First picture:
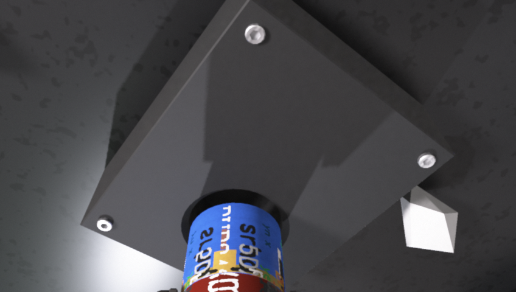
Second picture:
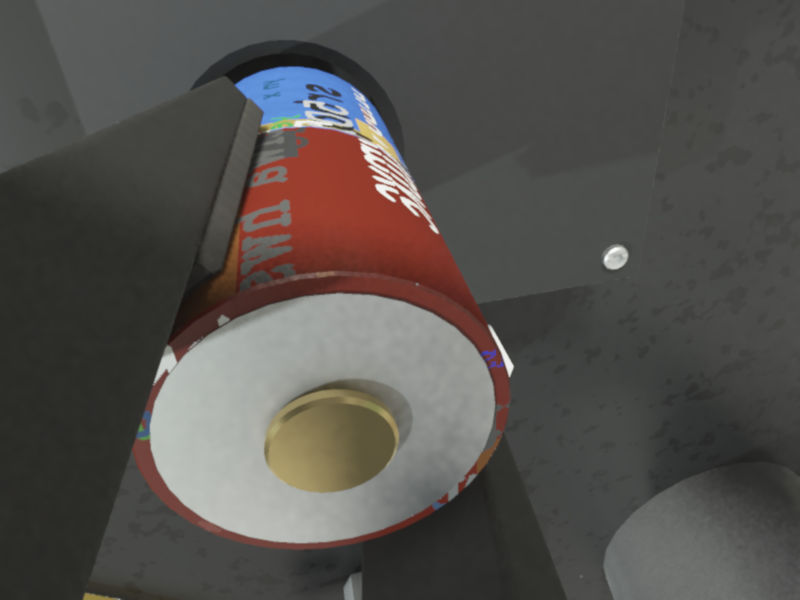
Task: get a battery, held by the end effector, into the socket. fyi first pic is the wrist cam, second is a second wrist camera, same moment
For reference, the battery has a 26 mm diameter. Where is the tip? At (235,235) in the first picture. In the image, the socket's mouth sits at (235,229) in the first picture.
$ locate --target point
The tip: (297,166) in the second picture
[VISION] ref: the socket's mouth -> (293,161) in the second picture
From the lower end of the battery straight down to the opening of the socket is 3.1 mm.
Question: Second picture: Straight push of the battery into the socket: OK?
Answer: Yes. It's lined up and straight, so guide it straight in.
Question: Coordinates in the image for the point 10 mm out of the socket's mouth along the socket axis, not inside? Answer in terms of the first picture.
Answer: (234,256)
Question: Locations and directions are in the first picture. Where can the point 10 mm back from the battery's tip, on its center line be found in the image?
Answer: (234,263)
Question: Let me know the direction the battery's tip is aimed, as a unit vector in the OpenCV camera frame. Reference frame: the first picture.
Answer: [-0.02, -0.57, 0.82]
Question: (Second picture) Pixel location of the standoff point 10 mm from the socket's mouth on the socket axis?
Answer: (296,189)
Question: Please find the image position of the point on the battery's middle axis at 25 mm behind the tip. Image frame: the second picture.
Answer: (308,257)
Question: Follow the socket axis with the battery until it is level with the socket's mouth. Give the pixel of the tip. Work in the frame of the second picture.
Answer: (296,158)
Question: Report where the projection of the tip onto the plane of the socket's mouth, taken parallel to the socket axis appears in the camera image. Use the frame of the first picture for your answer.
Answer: (235,227)
